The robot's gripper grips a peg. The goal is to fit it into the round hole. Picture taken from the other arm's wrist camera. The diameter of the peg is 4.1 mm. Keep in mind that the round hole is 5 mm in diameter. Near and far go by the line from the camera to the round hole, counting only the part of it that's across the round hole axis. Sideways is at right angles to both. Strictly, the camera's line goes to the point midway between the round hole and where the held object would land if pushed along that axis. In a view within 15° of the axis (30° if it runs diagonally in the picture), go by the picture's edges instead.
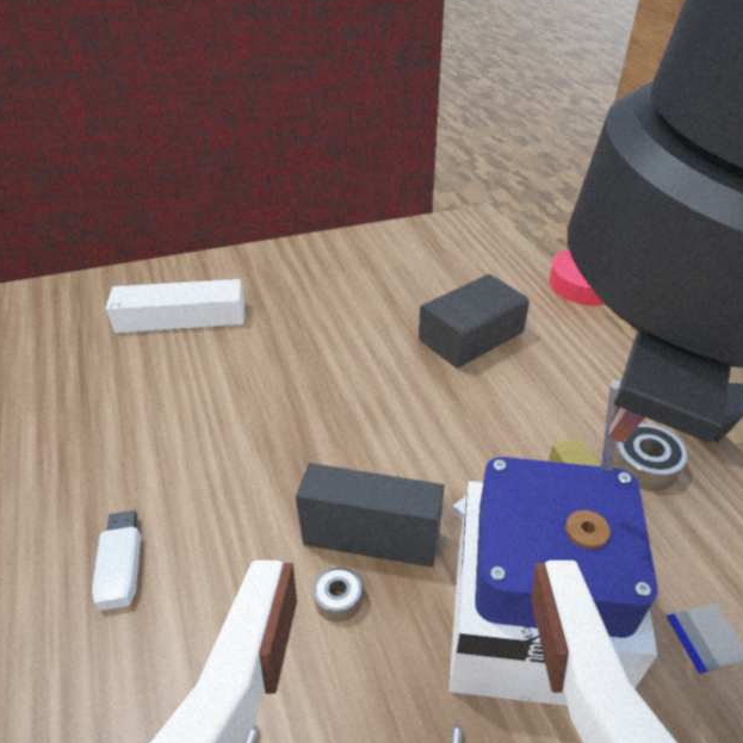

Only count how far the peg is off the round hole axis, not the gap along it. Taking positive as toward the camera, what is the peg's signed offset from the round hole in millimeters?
-10.0 mm

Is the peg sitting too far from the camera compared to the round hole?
Yes

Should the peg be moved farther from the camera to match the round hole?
No

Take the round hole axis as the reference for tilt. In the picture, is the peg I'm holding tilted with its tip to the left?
No
